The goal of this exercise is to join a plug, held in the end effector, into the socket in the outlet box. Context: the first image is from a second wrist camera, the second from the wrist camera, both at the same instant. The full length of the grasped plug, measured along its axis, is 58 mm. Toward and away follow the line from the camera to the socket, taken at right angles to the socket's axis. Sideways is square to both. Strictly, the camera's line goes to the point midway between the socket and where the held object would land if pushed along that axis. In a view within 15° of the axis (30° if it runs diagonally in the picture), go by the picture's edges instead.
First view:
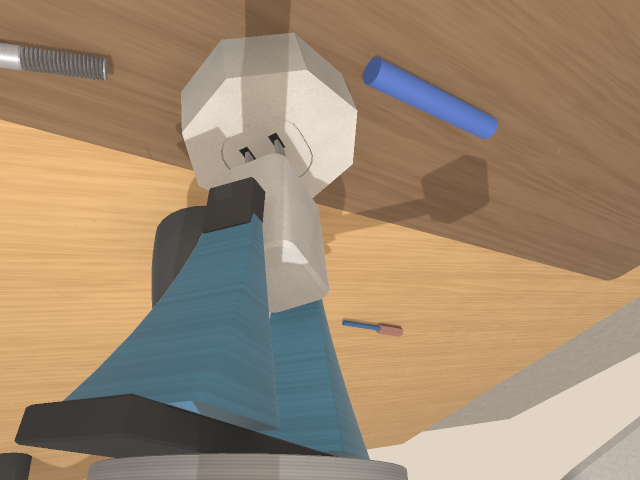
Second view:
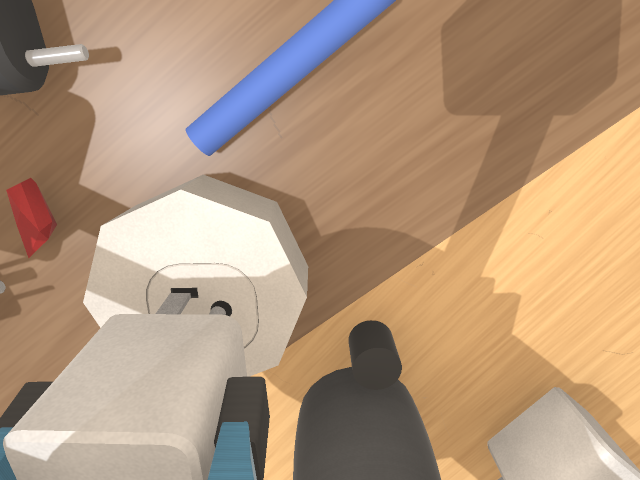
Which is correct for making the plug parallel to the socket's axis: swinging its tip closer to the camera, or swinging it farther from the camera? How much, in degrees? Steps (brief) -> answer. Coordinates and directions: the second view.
Tip at (200,311)
50 mm back along its center line: (125,448)
If it were straight, that would be at (135,431)
The difference has a component of 20.3 px farther from the camera
At about 3.88 px/mm, that's 20.3 / 3.88 = 5.2 mm
Its rear end leans asin(5.2 / 50) = 6° that way, so its tip points closer to the camera
So: Farther, 6°
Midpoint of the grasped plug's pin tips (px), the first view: (271,160)
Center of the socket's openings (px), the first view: (268,157)
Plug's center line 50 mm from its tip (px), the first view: (276,262)
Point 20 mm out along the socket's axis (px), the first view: (275,192)
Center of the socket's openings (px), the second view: (203,310)
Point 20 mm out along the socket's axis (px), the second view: (184,345)
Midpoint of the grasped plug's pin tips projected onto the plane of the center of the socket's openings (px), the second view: (202,308)
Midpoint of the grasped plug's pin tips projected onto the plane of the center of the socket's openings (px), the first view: (270,156)
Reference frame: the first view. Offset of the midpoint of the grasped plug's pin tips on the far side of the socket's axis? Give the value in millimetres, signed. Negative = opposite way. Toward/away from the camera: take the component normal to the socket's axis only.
-0.4
